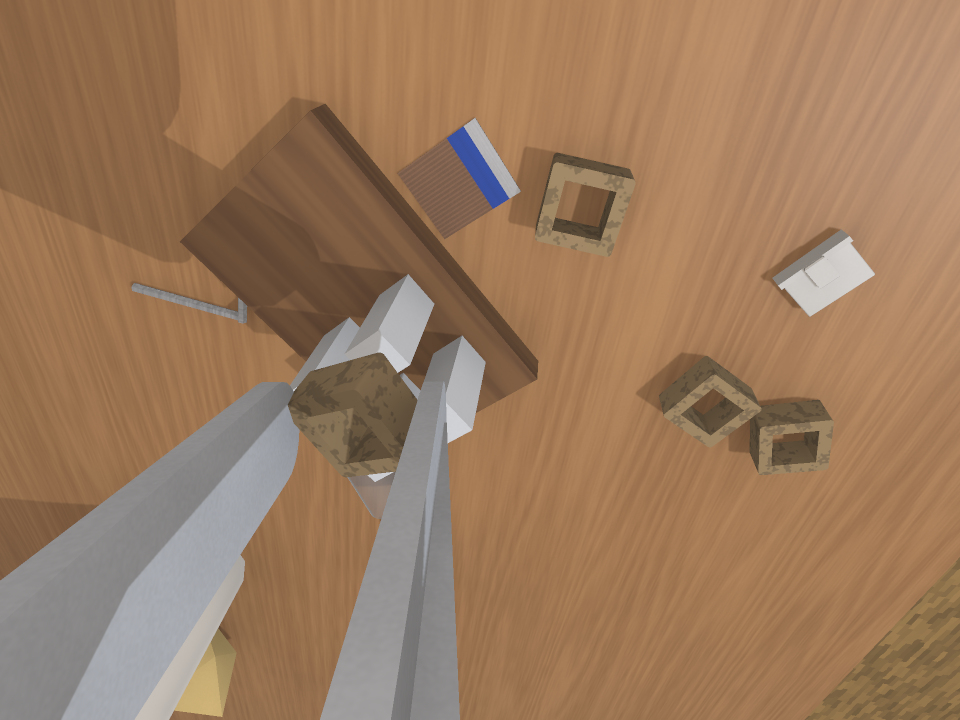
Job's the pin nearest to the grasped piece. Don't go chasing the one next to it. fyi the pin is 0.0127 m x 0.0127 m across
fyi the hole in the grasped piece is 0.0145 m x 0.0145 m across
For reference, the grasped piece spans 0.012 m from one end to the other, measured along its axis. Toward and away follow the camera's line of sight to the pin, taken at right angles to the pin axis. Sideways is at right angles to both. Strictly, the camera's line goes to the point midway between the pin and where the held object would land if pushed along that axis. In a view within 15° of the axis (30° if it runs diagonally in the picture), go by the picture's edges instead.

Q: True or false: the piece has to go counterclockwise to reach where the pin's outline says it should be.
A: True.
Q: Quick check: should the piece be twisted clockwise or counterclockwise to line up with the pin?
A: counterclockwise
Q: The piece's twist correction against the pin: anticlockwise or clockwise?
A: The twist correction is anticlockwise.
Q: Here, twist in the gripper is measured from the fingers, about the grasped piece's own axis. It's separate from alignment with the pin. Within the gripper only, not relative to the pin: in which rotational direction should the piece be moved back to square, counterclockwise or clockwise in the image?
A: Clockwise
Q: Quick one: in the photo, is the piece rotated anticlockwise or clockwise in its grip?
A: It's rotated anticlockwise in its grip.
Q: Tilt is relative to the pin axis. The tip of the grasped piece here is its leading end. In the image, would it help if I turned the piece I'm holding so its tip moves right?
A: No
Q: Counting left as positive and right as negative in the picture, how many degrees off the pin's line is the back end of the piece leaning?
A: 7°
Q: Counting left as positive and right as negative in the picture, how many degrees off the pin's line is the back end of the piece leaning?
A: 7°
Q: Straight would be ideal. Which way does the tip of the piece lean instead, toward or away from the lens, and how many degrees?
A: Toward the lens, 12°
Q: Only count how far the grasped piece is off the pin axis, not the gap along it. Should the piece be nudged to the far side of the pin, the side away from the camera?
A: Yes
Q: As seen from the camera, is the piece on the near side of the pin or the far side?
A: near
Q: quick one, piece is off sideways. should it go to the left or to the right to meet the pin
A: to the left
